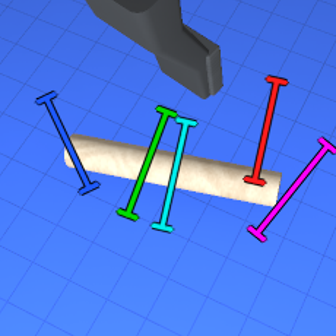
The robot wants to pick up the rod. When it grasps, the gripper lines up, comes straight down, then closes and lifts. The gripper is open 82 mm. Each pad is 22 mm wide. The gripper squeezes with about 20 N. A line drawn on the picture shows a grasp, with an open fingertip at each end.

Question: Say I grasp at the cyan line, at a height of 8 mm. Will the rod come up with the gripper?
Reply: Yes
